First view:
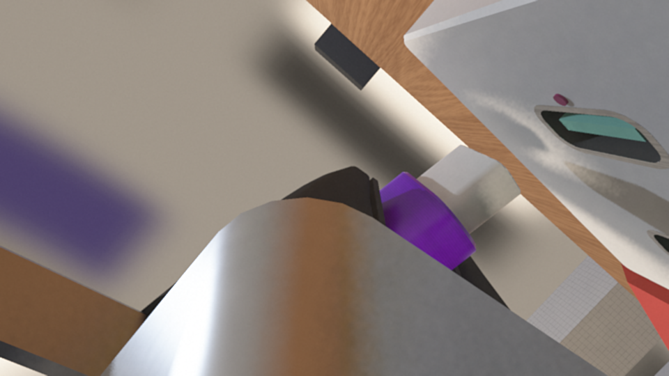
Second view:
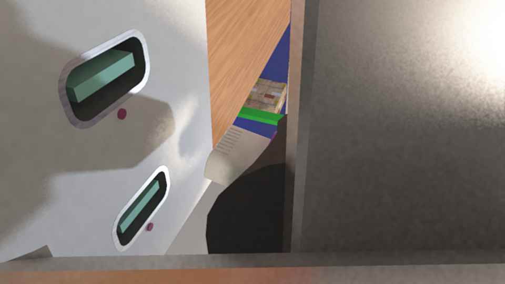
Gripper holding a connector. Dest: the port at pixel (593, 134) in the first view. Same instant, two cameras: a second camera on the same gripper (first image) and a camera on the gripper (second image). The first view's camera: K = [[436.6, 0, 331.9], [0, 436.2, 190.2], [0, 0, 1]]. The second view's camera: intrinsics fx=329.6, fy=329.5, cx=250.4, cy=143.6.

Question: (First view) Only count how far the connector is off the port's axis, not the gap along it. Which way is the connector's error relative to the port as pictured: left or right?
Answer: Left

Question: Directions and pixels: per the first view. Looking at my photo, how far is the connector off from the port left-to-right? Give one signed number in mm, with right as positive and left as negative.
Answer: -8.4 mm

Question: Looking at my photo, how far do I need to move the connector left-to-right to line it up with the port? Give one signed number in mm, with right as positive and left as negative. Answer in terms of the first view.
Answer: +8.4 mm

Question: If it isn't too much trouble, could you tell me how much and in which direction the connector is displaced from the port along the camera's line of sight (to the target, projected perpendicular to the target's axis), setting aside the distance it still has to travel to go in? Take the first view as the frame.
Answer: 19.4 mm away from the camera

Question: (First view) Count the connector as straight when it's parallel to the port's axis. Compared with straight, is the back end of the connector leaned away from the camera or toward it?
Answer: Toward the camera

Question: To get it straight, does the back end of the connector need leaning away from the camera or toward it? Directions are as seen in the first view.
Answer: Away from the camera

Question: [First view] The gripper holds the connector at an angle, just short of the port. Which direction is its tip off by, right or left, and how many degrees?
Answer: Right, 9 degrees

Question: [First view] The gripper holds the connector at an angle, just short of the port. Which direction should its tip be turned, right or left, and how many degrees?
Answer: Left, 9 degrees
